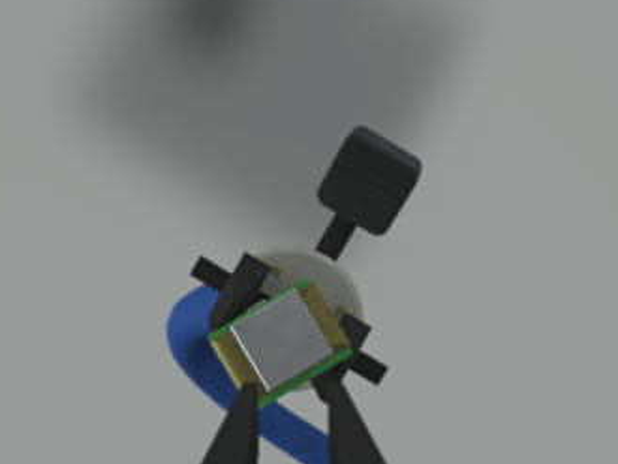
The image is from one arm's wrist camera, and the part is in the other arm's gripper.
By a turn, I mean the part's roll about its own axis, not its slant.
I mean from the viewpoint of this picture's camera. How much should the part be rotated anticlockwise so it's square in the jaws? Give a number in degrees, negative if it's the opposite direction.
29
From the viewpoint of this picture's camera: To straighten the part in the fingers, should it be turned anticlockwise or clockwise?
anticlockwise
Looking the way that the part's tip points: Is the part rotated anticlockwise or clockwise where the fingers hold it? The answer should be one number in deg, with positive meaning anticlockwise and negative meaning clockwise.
29
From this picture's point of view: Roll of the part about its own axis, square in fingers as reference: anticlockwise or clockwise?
clockwise
